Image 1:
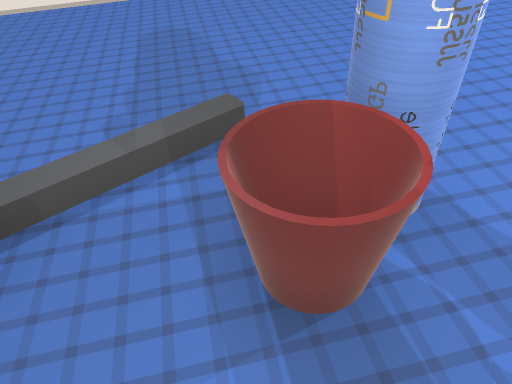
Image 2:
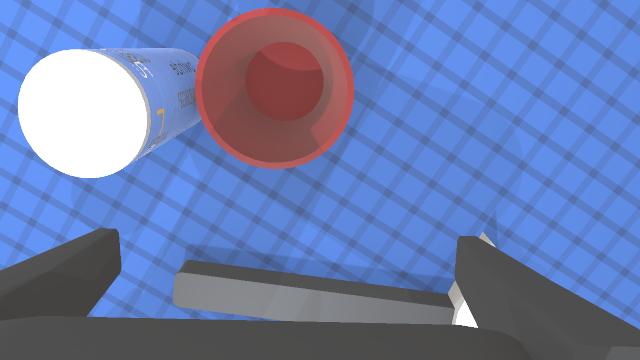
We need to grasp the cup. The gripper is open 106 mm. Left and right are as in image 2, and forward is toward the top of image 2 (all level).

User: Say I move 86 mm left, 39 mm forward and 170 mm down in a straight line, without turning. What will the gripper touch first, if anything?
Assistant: The can
